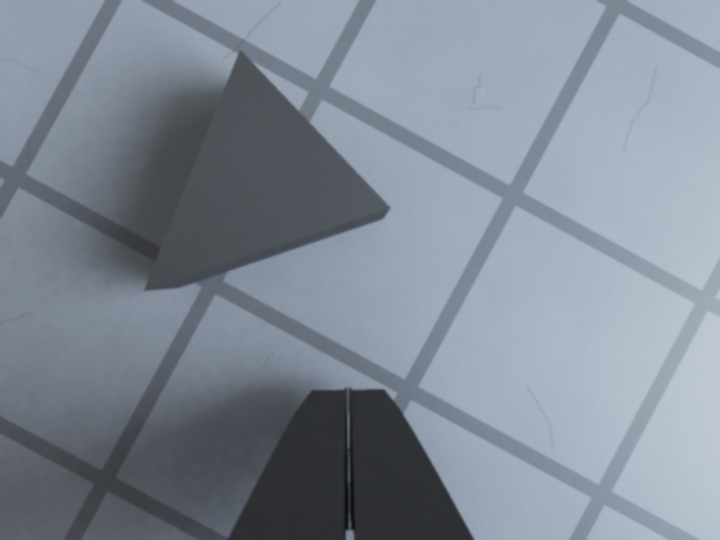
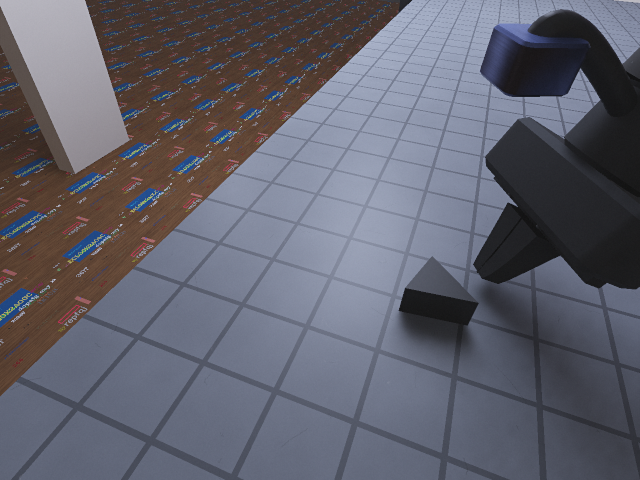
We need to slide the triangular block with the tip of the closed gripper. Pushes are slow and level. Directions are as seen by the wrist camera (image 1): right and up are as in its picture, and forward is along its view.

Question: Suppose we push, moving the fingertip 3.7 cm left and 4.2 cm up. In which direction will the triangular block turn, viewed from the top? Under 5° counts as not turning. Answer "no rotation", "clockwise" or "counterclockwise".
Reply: clockwise
